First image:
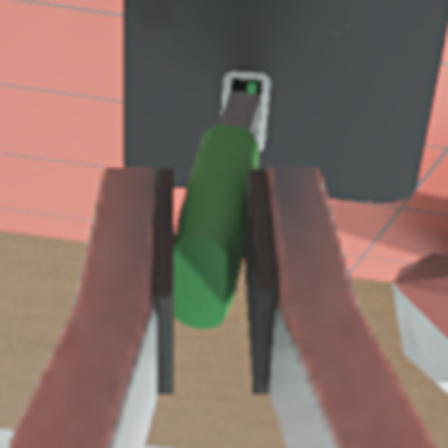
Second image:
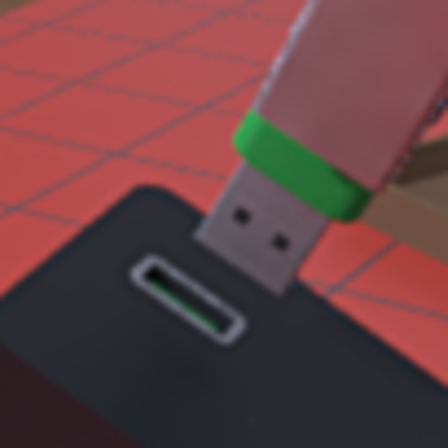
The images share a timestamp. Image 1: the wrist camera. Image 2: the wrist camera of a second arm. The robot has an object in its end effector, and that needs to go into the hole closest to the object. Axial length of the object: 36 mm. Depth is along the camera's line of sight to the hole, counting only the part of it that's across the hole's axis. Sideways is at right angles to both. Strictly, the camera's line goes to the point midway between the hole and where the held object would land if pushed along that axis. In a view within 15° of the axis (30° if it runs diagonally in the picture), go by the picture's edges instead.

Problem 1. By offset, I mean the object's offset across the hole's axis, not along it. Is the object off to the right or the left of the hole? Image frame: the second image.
It's off to the right.
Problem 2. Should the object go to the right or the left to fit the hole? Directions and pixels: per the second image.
It should go to the left.
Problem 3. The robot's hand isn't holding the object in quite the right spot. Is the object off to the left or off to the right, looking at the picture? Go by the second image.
It's off to the right.
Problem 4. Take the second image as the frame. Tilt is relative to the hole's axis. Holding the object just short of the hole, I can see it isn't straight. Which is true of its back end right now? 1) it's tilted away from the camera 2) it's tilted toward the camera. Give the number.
1
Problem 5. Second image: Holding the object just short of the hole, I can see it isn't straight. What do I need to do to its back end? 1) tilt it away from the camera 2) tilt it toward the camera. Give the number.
2
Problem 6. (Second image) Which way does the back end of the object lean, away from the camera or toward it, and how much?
Away from the camera, 7 degrees.
